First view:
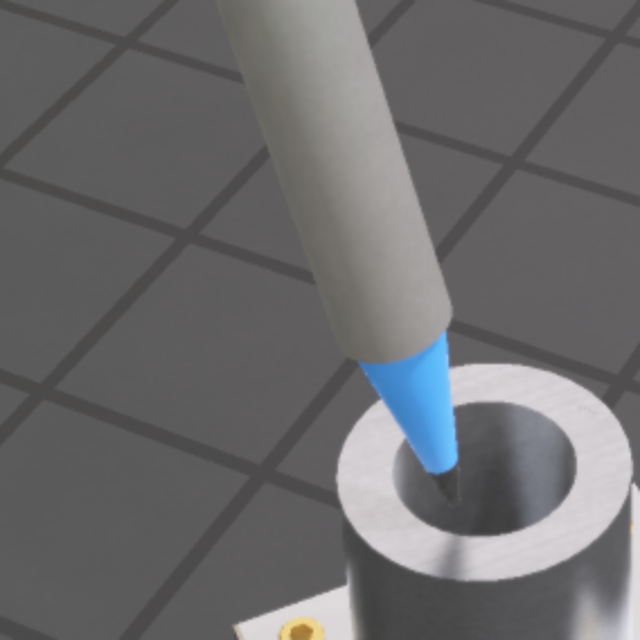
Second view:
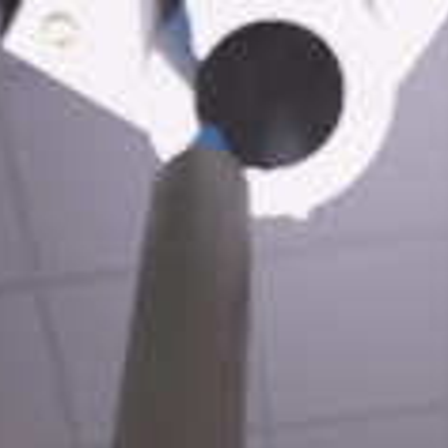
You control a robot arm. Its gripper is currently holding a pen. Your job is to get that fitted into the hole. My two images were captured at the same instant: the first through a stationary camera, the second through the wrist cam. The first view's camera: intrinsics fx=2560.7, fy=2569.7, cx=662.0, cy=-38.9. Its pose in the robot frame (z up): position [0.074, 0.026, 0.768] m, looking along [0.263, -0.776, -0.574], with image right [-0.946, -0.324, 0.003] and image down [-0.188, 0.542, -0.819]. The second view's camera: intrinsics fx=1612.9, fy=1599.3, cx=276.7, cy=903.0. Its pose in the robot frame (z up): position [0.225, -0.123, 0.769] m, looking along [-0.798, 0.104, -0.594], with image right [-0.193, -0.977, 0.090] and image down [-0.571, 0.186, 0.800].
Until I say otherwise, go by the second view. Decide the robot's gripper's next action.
Swing the pen's rear end 4° right and 10° farther from the camera, pivoting on its leading end. Move the pen 6.6 mm right. Then slide it straight in.
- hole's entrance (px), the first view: (484, 467)
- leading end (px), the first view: (455, 504)
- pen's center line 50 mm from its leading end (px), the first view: (298, 40)
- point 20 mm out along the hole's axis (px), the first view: (476, 297)
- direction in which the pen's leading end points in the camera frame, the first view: [0.19, 0.81, 0.56]
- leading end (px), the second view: (209, 123)
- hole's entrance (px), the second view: (269, 97)
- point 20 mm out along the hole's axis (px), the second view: (288, 200)
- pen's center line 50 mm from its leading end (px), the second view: (190, 328)
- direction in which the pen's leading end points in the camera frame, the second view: [0.00, -0.69, 0.72]
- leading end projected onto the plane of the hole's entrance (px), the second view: (207, 113)
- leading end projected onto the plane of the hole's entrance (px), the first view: (456, 521)
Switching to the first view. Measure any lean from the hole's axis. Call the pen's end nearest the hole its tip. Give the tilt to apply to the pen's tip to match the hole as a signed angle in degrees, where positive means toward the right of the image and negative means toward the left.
-11°
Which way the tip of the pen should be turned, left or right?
It should be turned to the left.
